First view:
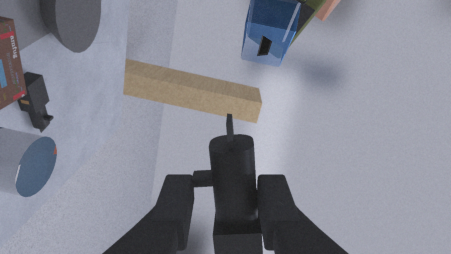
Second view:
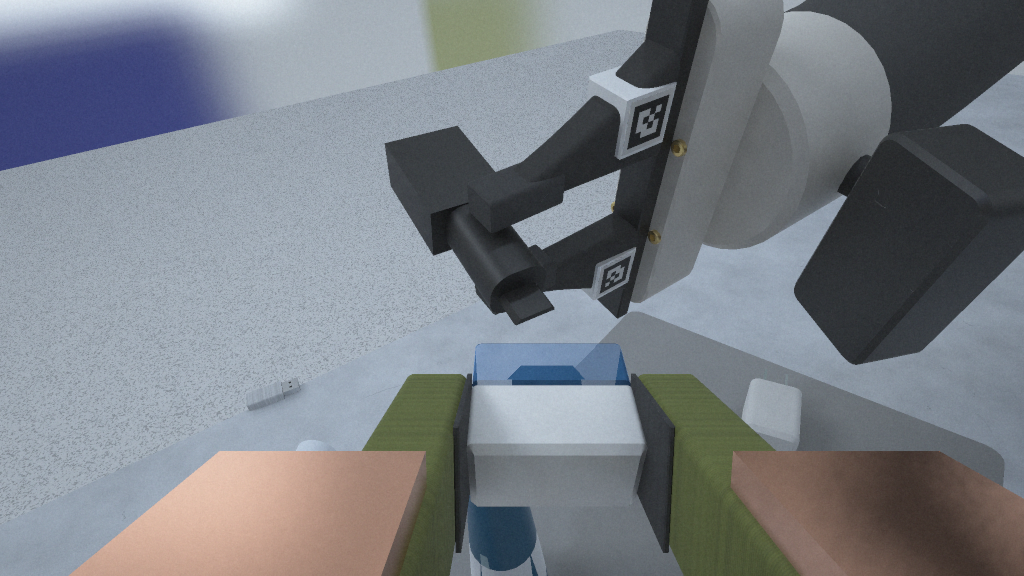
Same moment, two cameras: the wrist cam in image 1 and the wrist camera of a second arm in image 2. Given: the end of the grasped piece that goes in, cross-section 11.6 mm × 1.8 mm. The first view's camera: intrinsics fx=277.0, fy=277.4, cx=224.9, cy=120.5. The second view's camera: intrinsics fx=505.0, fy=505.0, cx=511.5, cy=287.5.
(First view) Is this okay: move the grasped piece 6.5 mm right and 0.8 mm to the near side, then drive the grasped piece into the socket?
Not yet. Swing the grasped piece's back end 16° left and 30° to the near side, pivoting on its leading end. Then make that move, and slide it straight in.

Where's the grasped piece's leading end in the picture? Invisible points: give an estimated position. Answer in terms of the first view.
(229, 117)

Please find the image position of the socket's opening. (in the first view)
(264, 47)

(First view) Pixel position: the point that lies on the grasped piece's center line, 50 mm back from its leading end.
(239, 244)

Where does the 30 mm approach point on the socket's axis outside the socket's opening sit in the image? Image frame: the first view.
(246, 131)

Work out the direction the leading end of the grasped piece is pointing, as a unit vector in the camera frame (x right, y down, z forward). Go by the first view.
[-0.08, -0.95, -0.29]

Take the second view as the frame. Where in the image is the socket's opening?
(546, 372)

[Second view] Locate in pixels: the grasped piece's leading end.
(536, 315)

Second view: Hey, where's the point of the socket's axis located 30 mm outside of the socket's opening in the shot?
(539, 285)

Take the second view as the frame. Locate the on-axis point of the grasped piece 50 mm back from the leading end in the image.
(449, 193)

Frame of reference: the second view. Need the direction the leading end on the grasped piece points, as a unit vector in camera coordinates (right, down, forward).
[0.49, 0.69, -0.53]

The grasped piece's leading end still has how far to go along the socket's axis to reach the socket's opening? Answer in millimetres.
26.6 mm

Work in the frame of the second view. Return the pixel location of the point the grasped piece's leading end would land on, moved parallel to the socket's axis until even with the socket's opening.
(541, 396)

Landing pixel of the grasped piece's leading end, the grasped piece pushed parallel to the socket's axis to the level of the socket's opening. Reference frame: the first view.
(245, 44)

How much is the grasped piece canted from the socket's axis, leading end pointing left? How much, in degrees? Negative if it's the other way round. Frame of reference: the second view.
-27

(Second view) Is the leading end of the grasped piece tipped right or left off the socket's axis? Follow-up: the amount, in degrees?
right, 27°

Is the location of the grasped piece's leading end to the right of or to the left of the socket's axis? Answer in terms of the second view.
left
